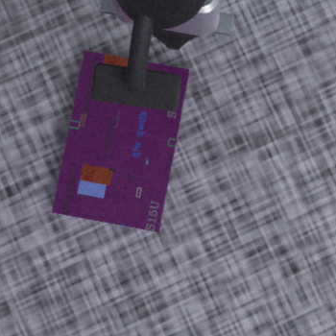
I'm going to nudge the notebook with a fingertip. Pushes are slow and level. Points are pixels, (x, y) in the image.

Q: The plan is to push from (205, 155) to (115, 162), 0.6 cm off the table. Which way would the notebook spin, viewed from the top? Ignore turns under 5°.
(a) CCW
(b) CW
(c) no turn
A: b

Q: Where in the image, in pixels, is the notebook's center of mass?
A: (121, 141)

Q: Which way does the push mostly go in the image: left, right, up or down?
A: left
